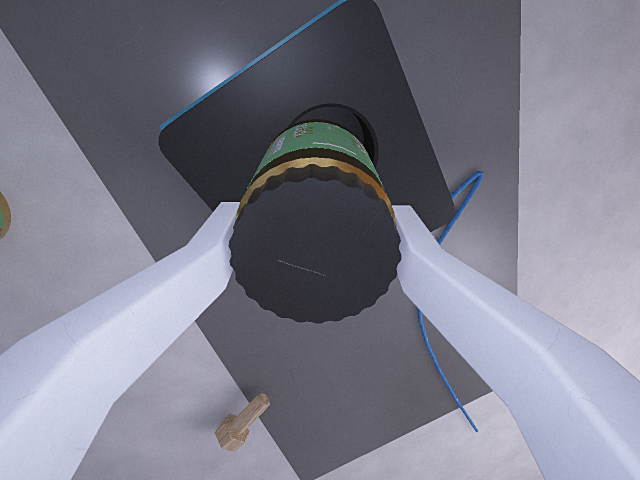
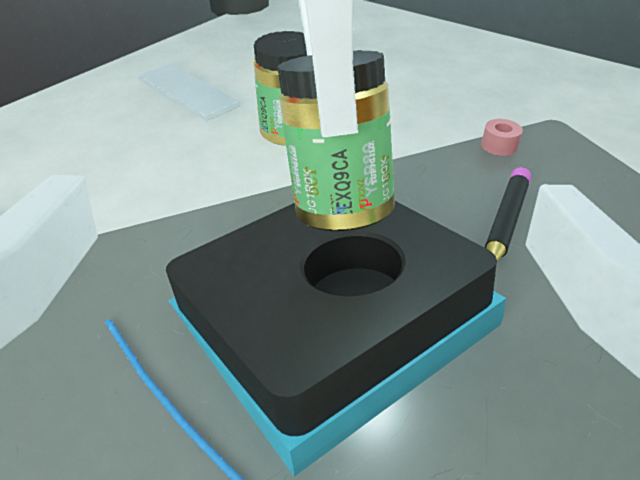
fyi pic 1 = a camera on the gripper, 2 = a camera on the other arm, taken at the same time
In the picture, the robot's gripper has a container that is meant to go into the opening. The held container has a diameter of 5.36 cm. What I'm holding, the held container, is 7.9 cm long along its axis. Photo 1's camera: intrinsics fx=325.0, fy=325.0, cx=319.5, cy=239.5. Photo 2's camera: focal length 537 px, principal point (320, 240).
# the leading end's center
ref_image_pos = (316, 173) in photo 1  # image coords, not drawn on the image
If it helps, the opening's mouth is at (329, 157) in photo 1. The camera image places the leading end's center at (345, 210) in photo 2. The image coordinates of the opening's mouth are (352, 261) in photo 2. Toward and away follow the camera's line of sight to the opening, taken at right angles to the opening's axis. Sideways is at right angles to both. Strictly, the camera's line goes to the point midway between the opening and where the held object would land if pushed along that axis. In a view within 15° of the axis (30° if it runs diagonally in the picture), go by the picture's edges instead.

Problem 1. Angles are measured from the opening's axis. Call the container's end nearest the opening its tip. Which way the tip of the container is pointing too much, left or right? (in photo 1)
It points too much to the right.
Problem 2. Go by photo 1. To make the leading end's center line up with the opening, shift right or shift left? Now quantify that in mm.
9.9 mm right
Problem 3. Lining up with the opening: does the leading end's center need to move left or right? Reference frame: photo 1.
right
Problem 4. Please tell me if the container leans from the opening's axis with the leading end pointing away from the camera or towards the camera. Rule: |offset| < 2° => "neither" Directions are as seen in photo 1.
away
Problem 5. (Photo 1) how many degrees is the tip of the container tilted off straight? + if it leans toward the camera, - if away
-3°
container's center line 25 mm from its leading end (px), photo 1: (316, 192)
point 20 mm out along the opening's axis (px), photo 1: (335, 168)
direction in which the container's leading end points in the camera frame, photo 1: [0.00, -0.50, 0.87]
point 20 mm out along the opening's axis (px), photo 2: (349, 231)
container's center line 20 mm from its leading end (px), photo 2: (341, 175)
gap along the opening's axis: 26.9 mm
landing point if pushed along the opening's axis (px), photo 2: (348, 250)
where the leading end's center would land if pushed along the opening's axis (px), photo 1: (310, 158)
